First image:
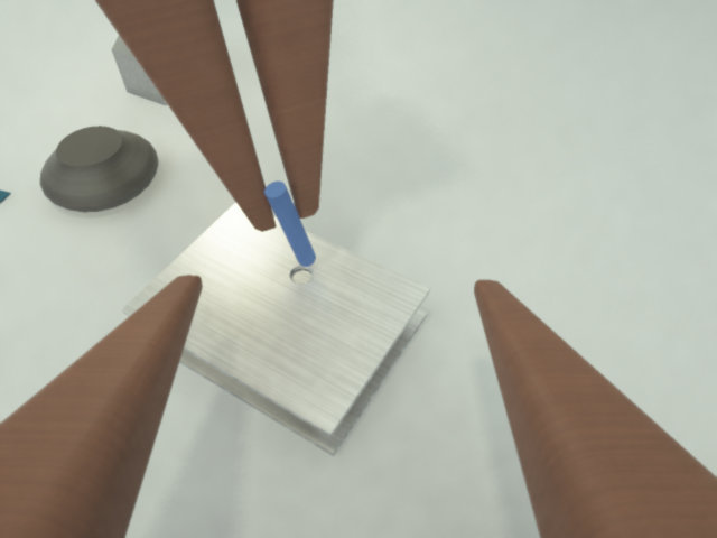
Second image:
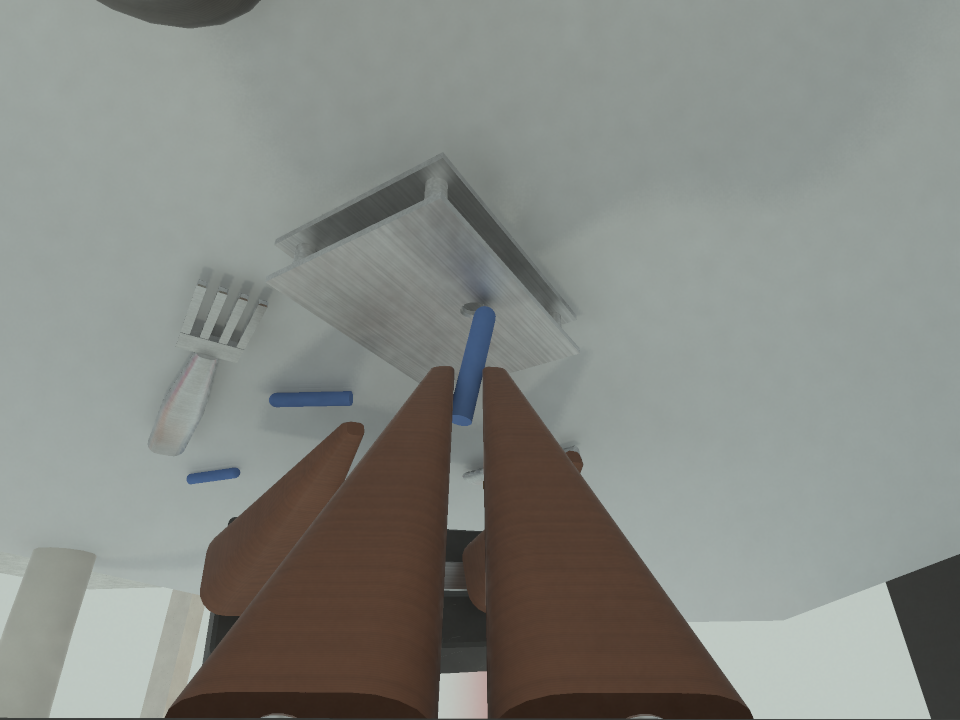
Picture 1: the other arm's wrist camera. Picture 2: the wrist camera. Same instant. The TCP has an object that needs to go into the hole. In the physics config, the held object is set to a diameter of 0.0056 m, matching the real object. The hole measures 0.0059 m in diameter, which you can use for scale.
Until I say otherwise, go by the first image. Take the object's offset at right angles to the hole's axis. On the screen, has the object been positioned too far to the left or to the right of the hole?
It has been positioned too far to the right.
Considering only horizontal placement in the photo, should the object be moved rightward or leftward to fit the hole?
It should be moved leftward.
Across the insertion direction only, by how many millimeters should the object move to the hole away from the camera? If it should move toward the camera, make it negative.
-3.3 mm
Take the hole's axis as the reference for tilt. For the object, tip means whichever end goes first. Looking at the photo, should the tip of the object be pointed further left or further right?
It should be pointed further left.
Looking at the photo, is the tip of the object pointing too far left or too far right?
It's pointing too far right.
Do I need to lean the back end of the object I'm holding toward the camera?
No.
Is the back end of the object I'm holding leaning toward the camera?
Yes.
